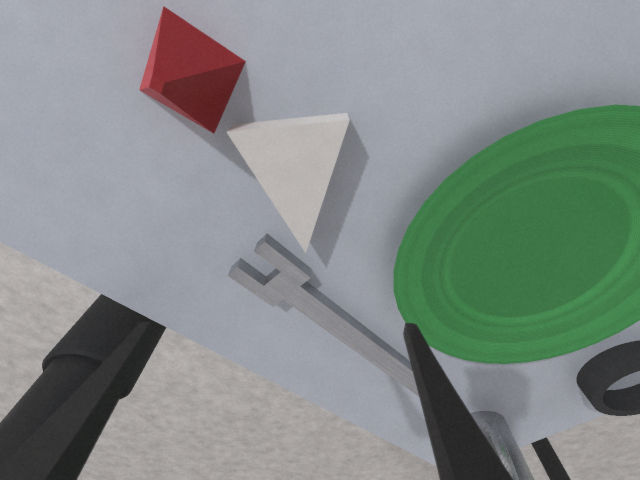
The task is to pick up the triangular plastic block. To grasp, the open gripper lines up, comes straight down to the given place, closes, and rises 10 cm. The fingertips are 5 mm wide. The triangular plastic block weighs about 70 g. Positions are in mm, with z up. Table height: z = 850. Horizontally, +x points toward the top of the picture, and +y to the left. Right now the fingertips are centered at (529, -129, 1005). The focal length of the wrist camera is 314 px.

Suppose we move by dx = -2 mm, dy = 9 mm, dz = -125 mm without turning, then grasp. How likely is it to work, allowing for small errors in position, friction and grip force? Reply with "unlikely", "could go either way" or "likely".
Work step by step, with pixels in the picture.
Open fingertips: (230, 179) and (346, 179)
Their height above the table: 29 mm
Way in: clear.
Between the pads: nothing. They close 8 mm short of it.
Answer: unlikely

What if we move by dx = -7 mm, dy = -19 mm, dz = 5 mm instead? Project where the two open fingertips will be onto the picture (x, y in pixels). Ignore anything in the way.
(217, 357) and (469, 358)

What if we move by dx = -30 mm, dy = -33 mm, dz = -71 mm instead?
(290, 264) and (428, 265)

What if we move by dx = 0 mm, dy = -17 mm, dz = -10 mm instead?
(220, 304) and (451, 305)
